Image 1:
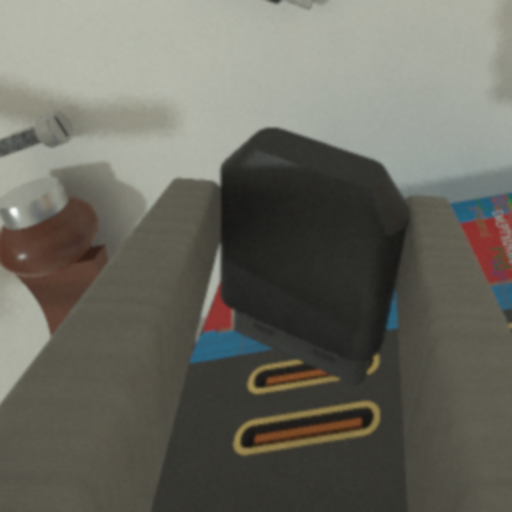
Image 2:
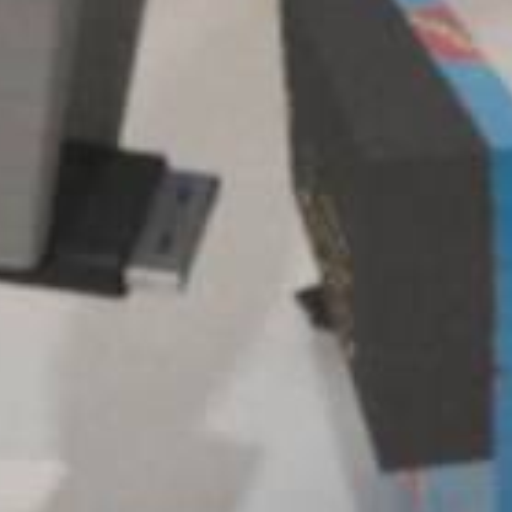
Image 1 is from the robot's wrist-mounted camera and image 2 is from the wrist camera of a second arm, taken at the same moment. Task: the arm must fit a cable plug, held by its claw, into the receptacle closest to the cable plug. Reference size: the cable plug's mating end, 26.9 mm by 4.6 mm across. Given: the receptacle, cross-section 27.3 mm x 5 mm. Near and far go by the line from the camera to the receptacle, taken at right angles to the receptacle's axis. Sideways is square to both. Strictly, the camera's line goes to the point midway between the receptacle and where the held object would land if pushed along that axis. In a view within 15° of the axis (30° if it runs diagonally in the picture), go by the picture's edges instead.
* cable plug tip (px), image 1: (298, 348)
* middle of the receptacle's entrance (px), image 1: (306, 427)
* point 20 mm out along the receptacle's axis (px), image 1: (281, 352)
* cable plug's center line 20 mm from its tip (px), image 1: (305, 268)
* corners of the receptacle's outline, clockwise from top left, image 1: (243, 426), (373, 405), (373, 428), (237, 450)
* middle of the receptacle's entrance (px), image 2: (335, 238)
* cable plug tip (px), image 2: (201, 233)
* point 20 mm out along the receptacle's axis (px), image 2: (215, 249)
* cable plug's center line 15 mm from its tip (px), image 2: (113, 221)
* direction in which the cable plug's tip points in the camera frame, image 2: [0.99, 0.14, -0.01]
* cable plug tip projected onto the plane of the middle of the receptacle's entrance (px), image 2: (331, 221)
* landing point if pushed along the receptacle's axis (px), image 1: (325, 431)
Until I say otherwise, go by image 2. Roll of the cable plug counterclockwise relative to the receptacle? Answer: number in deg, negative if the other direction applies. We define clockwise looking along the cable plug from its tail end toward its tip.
-22
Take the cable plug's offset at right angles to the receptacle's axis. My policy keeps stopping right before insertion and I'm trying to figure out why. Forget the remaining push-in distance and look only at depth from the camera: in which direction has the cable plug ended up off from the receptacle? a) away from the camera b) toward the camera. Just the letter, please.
a
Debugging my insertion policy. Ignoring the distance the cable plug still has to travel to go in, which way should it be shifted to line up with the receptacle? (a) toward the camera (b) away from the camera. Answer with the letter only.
a
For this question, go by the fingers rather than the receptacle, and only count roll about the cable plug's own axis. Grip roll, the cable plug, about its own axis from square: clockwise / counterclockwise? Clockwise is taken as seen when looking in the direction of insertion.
clockwise
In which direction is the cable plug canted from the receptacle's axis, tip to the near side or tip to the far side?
near side
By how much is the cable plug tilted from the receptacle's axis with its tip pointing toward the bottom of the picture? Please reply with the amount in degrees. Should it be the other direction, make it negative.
13
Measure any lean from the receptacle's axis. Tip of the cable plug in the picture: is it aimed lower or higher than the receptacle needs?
lower
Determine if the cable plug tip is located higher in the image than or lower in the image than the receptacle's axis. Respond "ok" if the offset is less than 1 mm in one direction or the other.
higher
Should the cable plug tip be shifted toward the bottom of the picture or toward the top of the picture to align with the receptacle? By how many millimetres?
down, 2.9 mm
